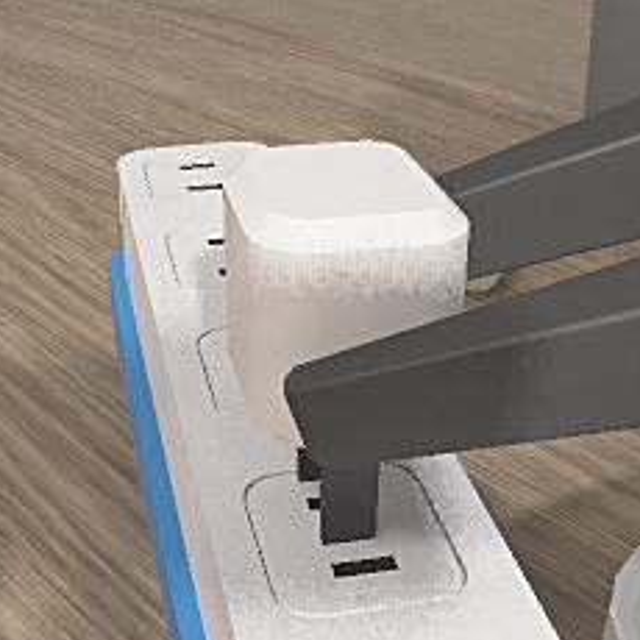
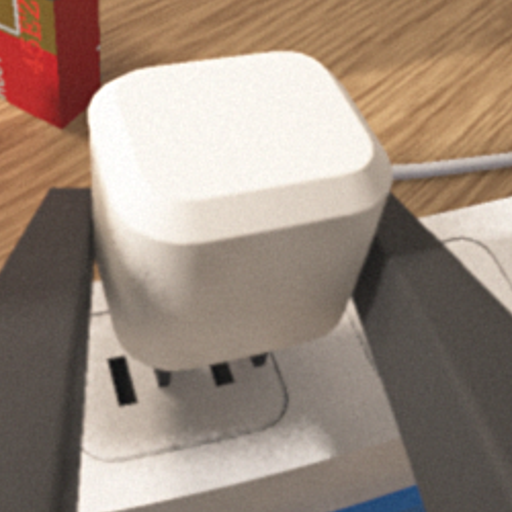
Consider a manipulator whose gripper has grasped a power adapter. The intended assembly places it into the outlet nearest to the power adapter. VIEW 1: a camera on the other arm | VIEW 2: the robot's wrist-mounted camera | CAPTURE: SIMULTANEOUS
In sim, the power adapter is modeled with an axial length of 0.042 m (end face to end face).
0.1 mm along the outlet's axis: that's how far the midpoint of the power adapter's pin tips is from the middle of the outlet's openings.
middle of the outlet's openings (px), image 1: x=350, y=532
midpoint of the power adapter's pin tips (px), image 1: x=334, y=508
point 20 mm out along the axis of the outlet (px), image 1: x=355, y=384
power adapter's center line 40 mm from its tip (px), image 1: x=340, y=192
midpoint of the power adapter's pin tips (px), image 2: x=205, y=358
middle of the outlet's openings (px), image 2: x=170, y=371
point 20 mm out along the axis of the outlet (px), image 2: x=178, y=279
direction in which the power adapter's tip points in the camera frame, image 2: [-0.01, 0.72, 0.69]
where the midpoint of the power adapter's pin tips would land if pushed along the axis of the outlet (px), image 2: x=205, y=358
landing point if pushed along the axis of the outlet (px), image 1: x=334, y=509
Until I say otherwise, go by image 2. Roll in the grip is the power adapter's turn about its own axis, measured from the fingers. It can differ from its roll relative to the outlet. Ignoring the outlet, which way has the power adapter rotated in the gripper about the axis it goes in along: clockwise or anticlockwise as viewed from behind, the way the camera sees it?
anticlockwise
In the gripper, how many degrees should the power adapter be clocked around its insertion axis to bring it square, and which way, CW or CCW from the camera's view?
13° CW
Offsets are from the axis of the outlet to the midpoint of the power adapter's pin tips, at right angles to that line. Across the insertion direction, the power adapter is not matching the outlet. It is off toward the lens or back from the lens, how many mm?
Back from the lens, 2.5 mm.
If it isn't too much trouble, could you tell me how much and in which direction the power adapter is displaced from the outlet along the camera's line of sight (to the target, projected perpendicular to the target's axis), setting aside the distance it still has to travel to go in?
2.5 mm away from the camera
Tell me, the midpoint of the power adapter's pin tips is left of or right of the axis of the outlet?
right
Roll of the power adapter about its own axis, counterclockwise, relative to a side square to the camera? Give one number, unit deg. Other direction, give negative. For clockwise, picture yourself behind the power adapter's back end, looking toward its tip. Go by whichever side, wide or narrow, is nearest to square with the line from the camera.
24
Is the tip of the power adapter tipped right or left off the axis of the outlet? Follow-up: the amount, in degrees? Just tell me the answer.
0°
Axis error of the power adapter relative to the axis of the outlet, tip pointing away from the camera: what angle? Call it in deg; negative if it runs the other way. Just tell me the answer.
0
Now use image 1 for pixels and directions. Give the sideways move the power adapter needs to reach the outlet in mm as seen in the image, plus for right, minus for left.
+2.0 mm
